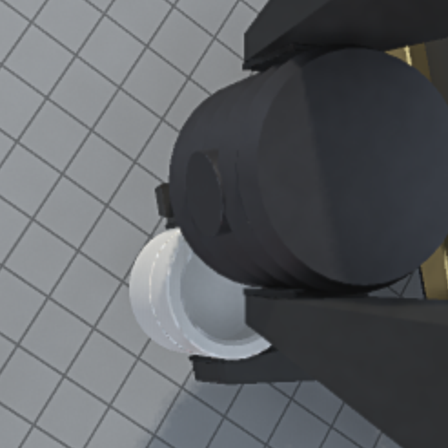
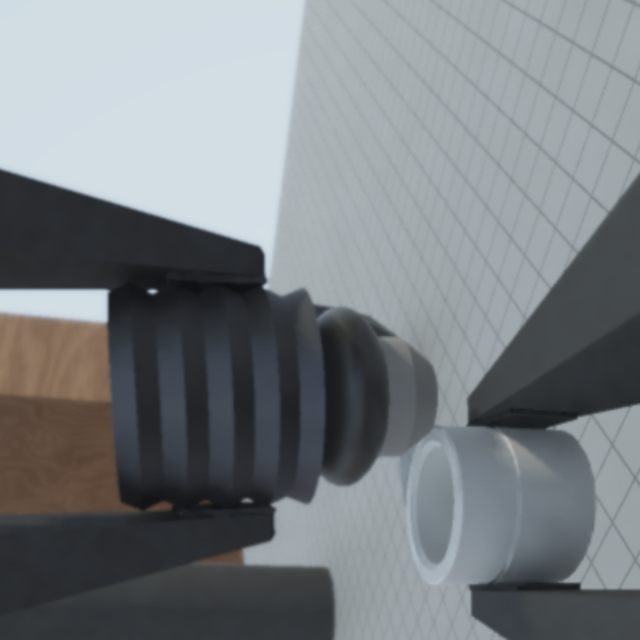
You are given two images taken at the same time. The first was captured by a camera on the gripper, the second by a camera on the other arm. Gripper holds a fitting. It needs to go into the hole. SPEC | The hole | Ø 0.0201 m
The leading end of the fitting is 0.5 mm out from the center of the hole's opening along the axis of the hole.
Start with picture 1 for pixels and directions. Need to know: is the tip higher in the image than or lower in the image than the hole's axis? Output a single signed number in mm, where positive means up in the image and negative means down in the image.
18.4
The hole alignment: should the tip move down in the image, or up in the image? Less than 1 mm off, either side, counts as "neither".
Down
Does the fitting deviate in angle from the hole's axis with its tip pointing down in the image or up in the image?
Up
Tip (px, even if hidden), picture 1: x=215, y=192
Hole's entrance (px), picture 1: x=233, y=287
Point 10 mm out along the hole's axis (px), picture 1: x=256, y=287
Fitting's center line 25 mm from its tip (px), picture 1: x=276, y=181
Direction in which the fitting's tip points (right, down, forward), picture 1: [-0.28, 0.02, 0.96]
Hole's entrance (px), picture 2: x=430, y=505
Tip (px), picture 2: x=425, y=397
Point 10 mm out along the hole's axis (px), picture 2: x=373, y=505
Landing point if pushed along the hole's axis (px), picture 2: x=428, y=397
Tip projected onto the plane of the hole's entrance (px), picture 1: x=214, y=192
